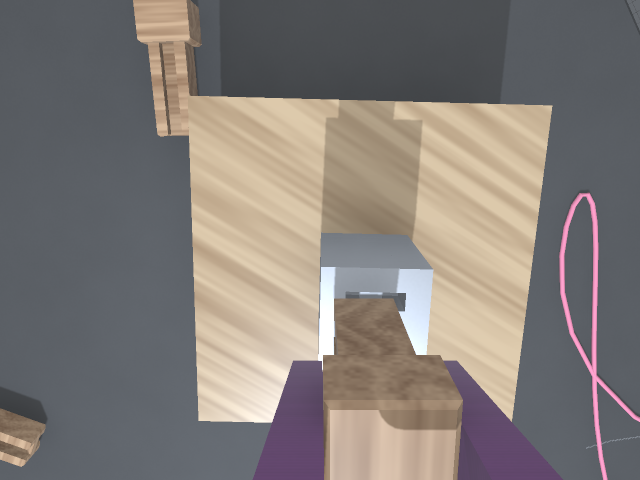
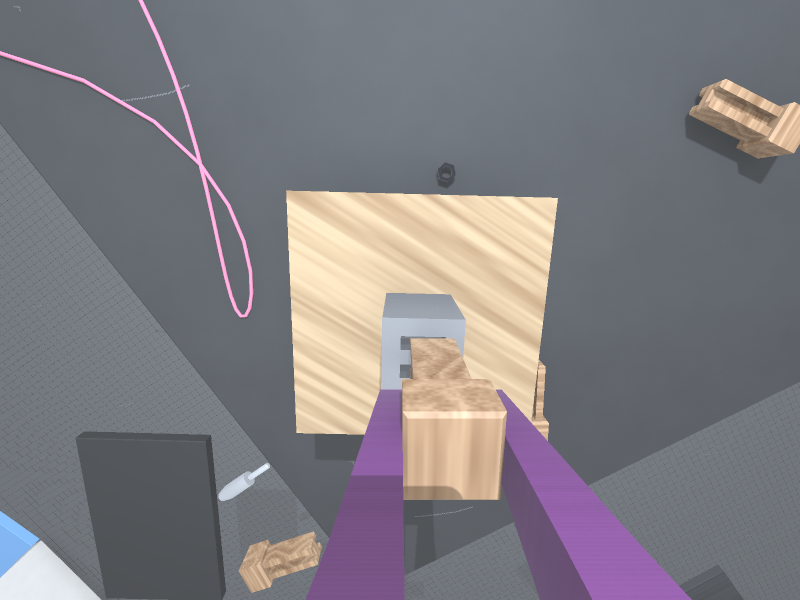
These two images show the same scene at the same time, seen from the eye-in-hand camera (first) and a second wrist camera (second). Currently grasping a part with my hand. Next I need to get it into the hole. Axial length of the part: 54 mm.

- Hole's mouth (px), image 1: (374, 320)
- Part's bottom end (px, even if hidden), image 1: (362, 324)
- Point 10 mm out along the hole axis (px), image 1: (378, 336)
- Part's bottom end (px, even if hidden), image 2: (431, 358)
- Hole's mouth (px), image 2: (422, 357)
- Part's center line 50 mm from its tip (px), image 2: (451, 447)
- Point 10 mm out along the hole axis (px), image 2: (424, 369)
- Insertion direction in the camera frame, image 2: [0.00, -0.23, 0.97]
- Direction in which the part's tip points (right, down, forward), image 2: [0.00, -0.23, 0.97]
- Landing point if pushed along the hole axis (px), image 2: (431, 356)
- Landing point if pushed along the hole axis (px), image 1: (362, 322)
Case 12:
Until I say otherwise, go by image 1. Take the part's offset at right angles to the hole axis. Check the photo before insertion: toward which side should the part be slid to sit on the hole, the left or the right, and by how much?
The right, 3 mm
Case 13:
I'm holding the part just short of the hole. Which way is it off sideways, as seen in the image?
Left.
